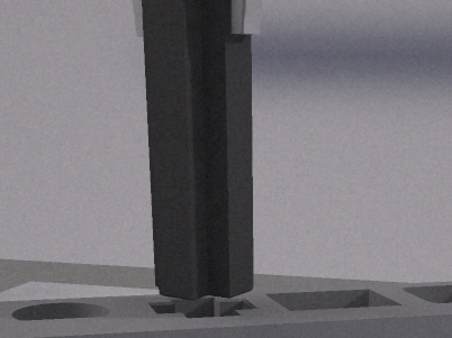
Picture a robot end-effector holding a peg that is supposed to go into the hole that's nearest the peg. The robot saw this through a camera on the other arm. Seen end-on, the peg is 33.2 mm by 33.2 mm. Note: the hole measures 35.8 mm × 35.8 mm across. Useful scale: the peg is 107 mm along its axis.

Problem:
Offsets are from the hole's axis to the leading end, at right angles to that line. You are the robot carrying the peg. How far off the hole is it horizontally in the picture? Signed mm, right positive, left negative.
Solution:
+1 mm

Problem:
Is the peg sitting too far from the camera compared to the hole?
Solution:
No

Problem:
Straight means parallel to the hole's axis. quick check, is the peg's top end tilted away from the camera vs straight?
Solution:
no
